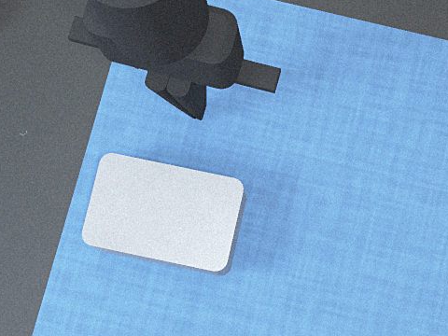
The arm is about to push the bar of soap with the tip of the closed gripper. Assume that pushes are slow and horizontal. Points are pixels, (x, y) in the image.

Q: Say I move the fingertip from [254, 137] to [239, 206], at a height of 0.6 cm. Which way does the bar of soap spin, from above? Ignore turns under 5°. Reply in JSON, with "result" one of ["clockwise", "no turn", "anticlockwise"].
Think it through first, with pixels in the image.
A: In the image, it goes mostly down.
The center of mass is at [166, 215].
The push's line passes right of the center of mass.
Pushing down, right of the center of mass, turns it clockwise.
Answer: {"result": "clockwise"}
